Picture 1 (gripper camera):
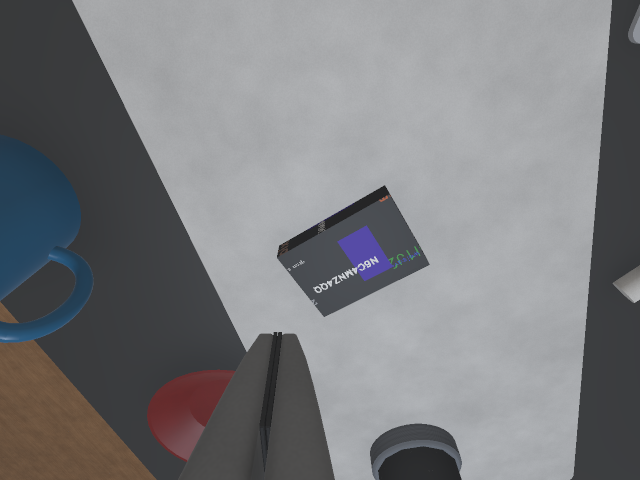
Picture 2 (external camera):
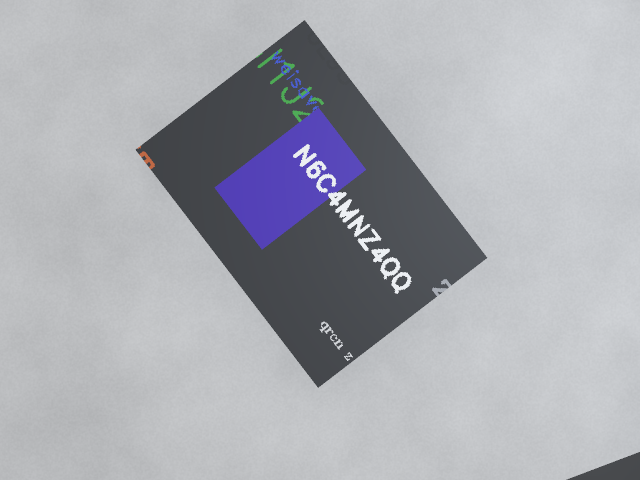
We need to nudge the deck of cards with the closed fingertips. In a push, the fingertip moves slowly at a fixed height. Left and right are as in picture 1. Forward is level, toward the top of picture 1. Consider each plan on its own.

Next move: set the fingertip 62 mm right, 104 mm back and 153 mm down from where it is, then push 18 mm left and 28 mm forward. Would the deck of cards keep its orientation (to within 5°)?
Yes

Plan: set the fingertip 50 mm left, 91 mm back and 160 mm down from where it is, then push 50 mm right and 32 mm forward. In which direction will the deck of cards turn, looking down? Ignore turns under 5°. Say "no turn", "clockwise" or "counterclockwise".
clockwise

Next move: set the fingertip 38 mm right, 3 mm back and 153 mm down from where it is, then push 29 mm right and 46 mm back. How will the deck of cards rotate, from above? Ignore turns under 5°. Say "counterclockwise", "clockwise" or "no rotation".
clockwise
